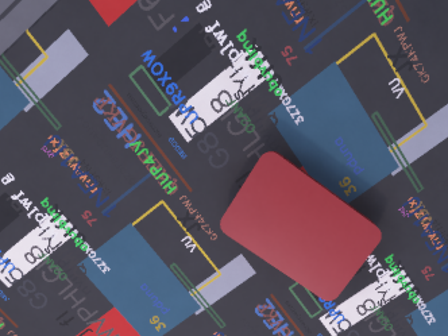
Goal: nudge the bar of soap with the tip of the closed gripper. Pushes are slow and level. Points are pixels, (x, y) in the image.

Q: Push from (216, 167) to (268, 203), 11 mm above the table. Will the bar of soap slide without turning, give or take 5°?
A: Yes
